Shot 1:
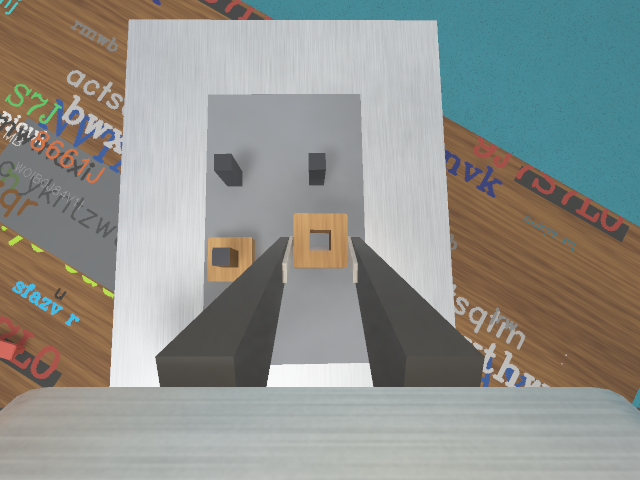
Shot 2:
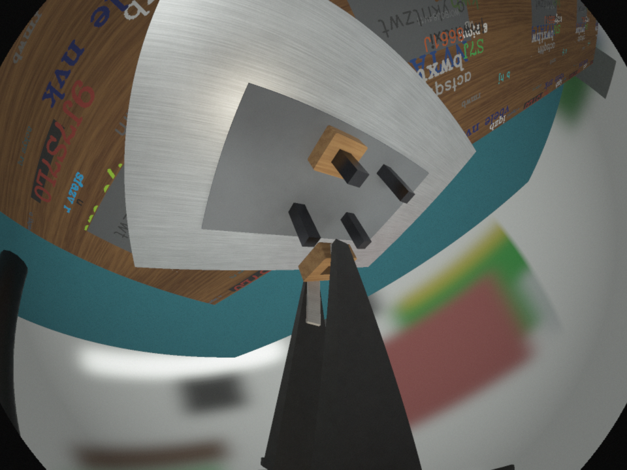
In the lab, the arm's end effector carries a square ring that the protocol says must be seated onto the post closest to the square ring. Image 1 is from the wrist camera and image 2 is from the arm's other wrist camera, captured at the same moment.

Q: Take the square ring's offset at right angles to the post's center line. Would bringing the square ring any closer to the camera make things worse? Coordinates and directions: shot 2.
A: No
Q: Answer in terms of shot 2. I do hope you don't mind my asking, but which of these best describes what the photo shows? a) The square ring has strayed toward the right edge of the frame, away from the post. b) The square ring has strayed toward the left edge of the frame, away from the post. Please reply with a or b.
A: a
